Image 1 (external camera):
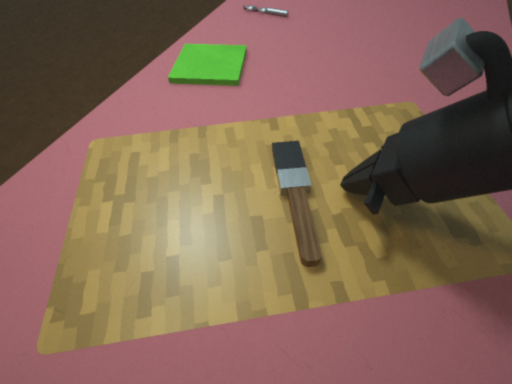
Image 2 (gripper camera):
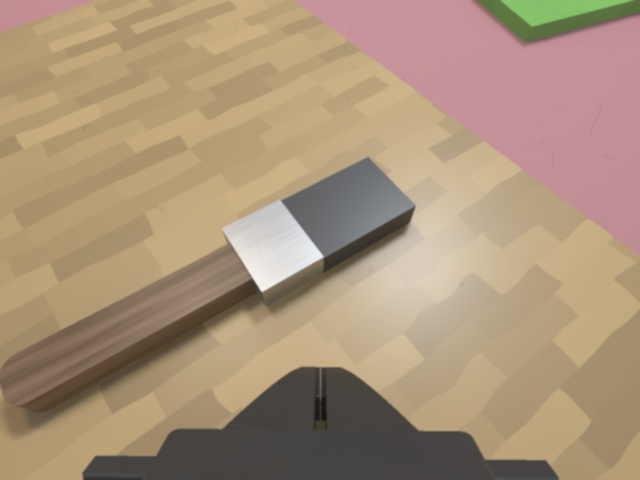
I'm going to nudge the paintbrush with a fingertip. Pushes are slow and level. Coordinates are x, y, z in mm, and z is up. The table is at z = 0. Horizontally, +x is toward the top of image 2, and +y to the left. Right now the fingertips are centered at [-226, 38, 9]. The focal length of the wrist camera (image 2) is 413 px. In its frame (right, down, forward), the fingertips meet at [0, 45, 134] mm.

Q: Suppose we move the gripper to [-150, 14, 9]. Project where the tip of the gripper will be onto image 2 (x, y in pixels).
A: [377, 193]

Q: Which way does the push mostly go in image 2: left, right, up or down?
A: up

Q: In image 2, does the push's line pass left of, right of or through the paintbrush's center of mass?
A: Right of it

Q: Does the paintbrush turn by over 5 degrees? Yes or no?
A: Yes

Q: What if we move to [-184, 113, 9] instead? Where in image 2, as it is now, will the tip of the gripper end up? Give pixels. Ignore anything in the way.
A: [121, 263]

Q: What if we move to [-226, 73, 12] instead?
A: [209, 375]

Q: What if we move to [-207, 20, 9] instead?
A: [372, 321]
